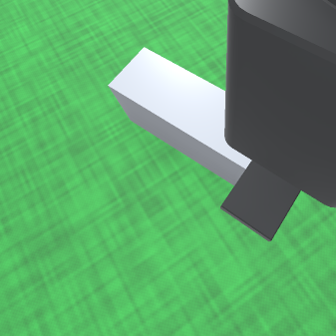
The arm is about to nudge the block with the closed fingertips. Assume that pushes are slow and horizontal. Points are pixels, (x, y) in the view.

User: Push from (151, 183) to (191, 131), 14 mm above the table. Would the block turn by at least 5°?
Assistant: No.
